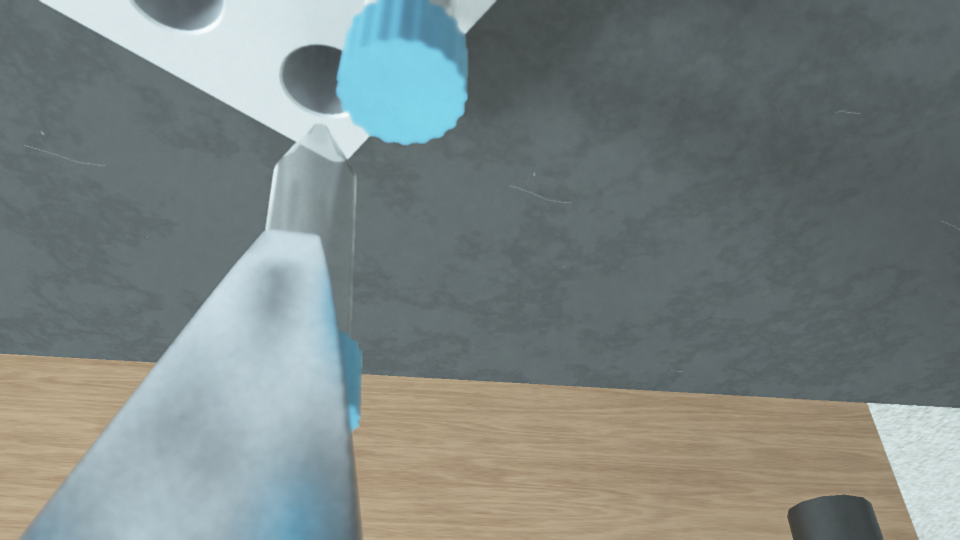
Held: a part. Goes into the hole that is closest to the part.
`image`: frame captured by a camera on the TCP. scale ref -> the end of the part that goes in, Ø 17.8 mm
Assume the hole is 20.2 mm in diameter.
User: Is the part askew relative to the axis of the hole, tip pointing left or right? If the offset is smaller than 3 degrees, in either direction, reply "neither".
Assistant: left

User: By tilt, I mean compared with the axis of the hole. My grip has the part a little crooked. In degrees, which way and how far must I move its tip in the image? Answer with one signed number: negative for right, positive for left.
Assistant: -5°

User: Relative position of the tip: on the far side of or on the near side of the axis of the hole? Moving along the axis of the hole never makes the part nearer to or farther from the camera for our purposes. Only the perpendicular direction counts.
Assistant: far side

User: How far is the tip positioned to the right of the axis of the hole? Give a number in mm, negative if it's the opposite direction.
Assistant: 1

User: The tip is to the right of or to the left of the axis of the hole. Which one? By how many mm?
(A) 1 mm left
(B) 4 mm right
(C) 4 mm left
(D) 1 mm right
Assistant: D

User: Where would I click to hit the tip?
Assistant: (319, 130)

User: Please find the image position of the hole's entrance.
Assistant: (324, 82)

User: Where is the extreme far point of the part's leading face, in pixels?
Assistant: (318, 137)

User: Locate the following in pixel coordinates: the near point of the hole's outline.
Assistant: (332, 48)

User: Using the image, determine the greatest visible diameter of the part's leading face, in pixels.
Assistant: 20 px

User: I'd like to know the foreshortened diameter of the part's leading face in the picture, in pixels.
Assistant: 14 px

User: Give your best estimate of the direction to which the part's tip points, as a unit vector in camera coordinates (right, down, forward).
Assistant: [-0.08, -0.79, 0.61]

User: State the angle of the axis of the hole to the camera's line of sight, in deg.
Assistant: 38 degrees

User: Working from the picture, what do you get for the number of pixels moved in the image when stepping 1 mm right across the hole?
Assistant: 4.3

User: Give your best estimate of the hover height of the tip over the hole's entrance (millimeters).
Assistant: 12 mm

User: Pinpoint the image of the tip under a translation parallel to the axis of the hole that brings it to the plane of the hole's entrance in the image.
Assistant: (326, 98)

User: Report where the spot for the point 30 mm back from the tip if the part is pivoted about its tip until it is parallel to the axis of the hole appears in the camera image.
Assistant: (299, 226)
